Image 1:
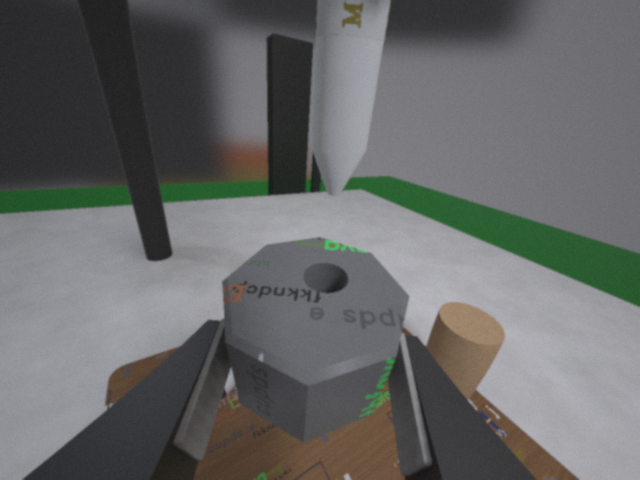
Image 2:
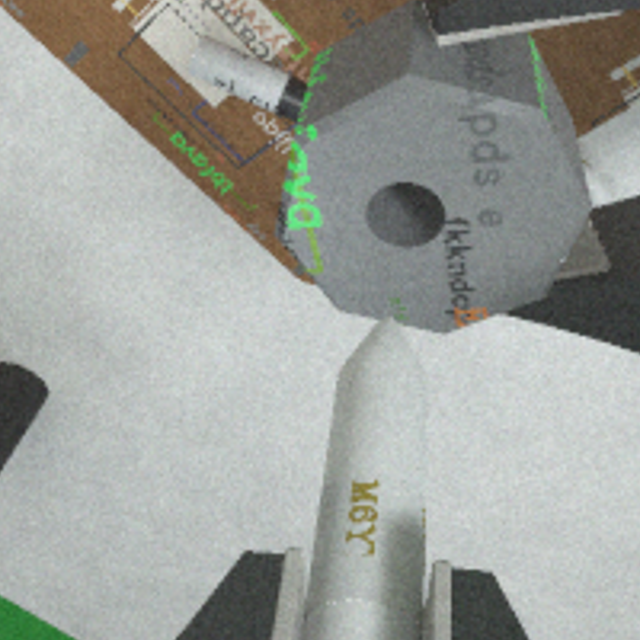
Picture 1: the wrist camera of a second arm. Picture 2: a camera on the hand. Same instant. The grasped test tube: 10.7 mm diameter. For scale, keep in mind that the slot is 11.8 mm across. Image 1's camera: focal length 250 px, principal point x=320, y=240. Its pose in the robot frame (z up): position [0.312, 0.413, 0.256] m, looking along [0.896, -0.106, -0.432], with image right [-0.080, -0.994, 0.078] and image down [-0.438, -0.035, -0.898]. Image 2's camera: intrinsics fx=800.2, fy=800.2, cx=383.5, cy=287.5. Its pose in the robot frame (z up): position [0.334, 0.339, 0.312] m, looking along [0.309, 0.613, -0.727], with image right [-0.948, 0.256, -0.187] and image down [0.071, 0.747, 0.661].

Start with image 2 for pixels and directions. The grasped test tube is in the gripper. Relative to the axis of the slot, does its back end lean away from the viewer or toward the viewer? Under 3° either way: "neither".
neither
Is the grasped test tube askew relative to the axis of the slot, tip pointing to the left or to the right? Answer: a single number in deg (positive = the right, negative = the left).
0
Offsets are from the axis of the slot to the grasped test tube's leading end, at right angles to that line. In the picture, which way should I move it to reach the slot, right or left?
right
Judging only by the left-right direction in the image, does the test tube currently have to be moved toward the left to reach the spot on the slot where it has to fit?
No
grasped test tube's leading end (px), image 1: x=333, y=193
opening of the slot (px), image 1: x=325, y=276
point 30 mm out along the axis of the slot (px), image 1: x=338, y=161
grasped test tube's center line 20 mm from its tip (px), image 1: x=344, y=85
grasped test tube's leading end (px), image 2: x=387, y=325
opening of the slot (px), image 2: x=405, y=216
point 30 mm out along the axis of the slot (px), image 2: x=395, y=366
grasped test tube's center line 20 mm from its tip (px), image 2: x=376, y=455
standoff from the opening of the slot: 22.7 mm
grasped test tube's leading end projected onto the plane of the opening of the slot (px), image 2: x=396, y=217
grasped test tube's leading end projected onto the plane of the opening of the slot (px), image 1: x=325, y=273
